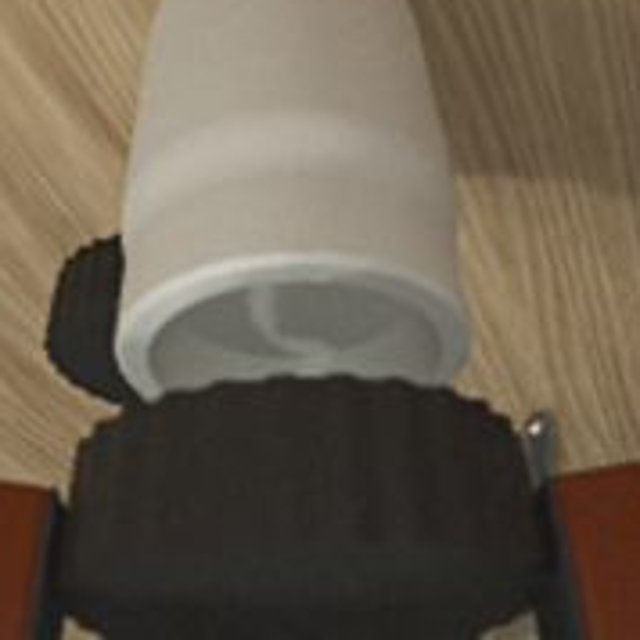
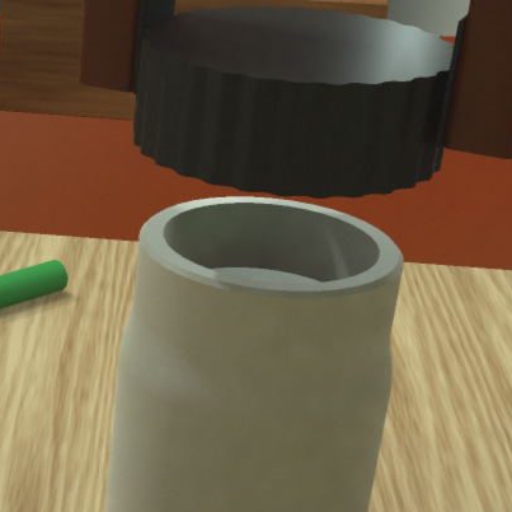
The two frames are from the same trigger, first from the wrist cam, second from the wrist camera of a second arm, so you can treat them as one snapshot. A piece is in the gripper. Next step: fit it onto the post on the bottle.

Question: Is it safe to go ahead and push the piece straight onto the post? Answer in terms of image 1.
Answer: Yes. It's lined up and straight, so slide it straight on.
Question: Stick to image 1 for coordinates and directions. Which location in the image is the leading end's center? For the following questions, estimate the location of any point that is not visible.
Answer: (299, 481)
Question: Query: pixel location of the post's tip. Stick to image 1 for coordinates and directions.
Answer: (295, 365)
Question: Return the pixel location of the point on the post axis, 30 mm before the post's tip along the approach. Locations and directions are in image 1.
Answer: (302, 576)
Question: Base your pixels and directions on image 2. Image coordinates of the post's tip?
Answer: (269, 240)
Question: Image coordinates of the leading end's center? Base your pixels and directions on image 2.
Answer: (283, 145)
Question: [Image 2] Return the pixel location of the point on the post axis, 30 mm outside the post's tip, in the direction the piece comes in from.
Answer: (292, 75)
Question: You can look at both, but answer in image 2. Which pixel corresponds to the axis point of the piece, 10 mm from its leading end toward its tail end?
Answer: (291, 89)
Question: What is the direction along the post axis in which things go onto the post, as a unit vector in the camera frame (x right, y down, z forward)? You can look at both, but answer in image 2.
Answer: [-0.01, 0.89, 0.45]
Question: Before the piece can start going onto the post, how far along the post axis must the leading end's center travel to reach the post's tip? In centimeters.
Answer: 1.75 cm
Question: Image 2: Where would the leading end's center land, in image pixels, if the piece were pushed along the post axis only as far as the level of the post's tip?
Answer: (270, 239)
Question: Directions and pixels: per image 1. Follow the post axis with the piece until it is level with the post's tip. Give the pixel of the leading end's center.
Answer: (295, 364)
